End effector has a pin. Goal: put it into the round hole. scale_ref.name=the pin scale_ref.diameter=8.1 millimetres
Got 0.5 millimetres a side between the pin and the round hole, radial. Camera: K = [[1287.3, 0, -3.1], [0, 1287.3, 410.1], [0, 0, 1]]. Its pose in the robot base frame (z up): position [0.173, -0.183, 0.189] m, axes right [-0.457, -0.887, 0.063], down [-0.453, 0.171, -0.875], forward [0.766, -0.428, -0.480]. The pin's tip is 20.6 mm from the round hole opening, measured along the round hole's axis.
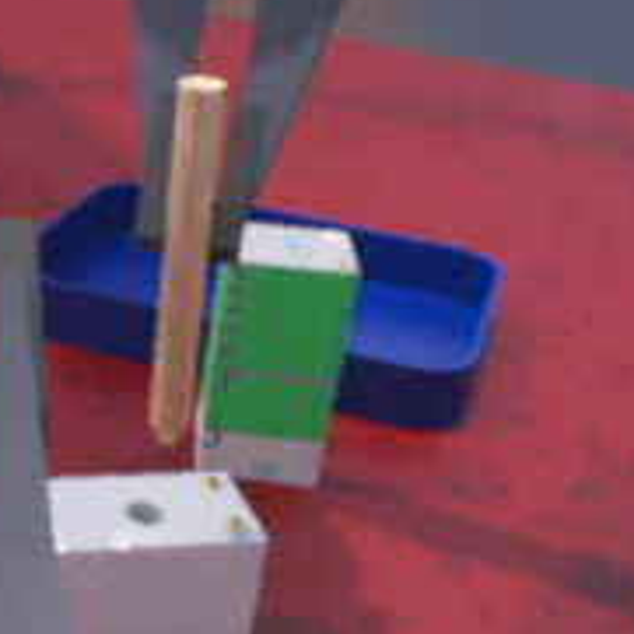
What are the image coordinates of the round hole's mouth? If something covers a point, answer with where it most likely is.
(146, 511)
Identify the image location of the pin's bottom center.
(167, 442)
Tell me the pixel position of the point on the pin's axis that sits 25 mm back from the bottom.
(178, 331)
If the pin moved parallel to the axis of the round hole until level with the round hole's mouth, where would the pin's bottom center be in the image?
(155, 525)
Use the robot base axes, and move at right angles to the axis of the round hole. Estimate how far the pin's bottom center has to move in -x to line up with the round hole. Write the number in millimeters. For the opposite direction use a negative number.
-5.4
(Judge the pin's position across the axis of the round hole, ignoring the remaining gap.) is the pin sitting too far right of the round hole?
yes
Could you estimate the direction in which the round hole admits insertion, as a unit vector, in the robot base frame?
[0.00, 0.00, -1.00]
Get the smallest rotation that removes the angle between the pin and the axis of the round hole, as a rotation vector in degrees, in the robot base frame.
[2, -2, 0]
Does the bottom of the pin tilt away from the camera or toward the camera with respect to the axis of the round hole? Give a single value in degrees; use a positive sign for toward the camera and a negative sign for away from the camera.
0
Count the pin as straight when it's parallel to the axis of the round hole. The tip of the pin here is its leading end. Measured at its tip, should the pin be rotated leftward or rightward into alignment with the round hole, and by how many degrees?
Leftward, 2°
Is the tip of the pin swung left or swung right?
It's swung right.
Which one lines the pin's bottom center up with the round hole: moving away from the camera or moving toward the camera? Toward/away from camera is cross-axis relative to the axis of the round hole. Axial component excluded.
Away
